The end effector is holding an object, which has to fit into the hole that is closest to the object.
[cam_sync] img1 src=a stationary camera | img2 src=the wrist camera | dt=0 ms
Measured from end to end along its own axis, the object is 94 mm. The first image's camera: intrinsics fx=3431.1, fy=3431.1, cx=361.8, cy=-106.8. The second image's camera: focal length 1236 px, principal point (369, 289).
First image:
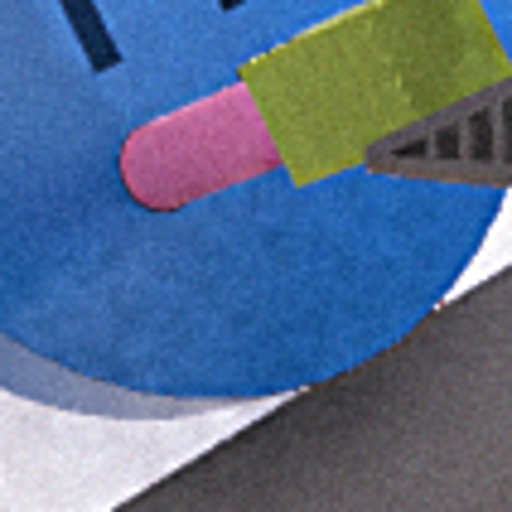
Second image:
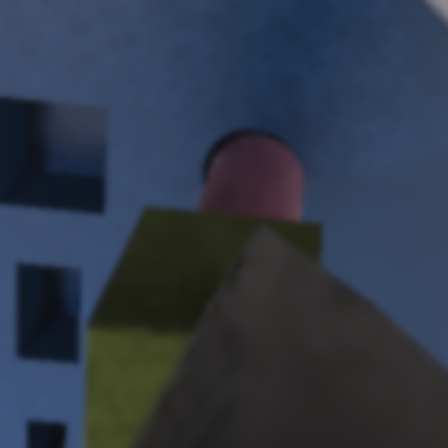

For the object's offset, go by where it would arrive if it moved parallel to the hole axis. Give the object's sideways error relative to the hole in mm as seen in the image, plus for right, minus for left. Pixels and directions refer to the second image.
+1.1 mm

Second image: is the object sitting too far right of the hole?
yes

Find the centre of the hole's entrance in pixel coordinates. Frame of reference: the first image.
(159, 168)

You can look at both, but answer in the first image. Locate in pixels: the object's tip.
(157, 167)

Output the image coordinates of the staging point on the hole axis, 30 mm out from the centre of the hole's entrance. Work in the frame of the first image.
(242, 133)

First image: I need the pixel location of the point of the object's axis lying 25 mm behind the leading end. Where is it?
(226, 138)

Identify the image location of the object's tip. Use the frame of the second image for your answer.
(256, 180)

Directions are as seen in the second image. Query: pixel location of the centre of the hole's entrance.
(251, 176)

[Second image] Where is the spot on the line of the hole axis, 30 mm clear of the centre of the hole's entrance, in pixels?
(237, 231)

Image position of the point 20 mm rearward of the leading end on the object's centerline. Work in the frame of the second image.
(248, 216)

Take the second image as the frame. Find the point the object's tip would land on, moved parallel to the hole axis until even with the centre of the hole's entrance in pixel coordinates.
(257, 178)

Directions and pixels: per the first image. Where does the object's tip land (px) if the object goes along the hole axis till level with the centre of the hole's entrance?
(153, 168)
